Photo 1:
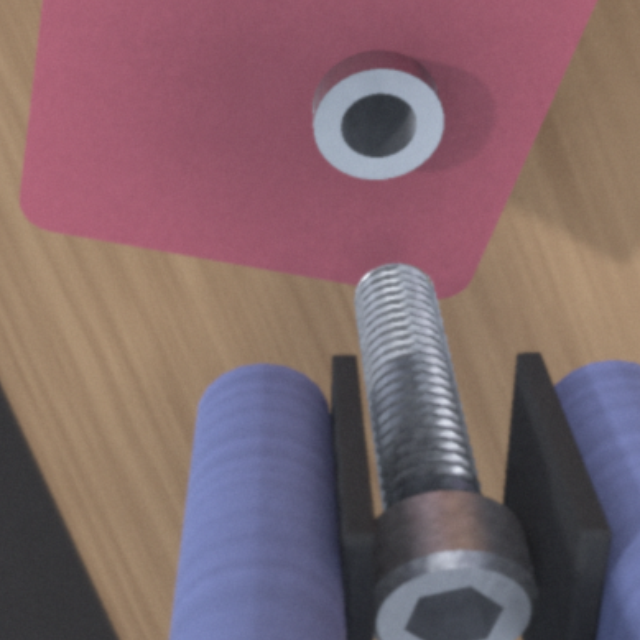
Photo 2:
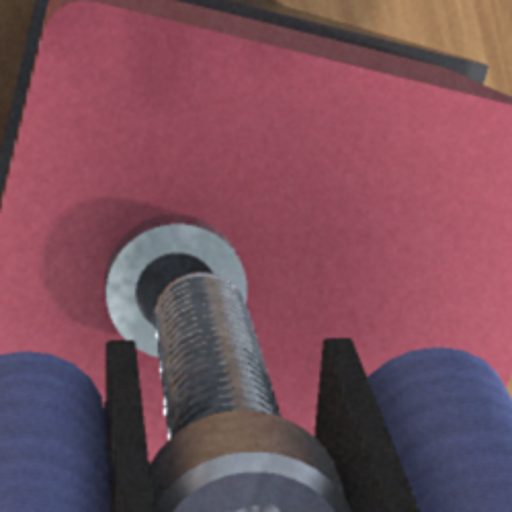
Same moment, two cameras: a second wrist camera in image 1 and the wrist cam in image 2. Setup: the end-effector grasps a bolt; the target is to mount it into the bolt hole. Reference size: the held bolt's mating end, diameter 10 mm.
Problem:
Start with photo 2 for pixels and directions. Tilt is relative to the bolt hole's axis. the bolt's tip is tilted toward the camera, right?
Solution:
yes
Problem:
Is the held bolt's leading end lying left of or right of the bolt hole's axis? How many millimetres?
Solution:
right, 1.9 mm
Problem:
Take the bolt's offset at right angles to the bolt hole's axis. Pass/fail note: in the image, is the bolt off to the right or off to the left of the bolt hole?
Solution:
Off to the right
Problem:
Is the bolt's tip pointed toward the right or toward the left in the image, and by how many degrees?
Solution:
Toward the right, 2.2°
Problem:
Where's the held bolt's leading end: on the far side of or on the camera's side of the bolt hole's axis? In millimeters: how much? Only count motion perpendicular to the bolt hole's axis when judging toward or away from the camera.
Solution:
camera's side, 5.9 mm
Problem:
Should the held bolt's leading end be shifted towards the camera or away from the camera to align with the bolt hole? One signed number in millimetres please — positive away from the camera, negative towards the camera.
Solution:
5.9
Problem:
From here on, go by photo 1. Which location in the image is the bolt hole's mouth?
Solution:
[378, 126]
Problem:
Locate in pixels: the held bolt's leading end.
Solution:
[393, 293]
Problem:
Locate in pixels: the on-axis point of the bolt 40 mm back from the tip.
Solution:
[442, 556]
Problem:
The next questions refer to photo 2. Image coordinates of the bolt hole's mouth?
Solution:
[176, 292]
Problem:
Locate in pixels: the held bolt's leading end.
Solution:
[200, 314]
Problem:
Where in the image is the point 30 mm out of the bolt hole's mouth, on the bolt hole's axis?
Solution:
[200, 375]
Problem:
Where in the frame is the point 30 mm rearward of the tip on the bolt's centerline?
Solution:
[228, 447]
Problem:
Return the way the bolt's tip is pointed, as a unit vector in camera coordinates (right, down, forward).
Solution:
[0.01, -0.28, 0.96]
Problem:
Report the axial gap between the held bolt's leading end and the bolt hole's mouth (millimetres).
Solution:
28.1 mm
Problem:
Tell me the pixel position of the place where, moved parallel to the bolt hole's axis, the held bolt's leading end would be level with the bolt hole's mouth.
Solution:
[177, 246]
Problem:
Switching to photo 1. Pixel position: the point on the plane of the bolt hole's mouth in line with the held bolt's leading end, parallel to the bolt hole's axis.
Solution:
[376, 163]
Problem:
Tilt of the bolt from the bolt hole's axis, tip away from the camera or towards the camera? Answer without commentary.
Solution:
away
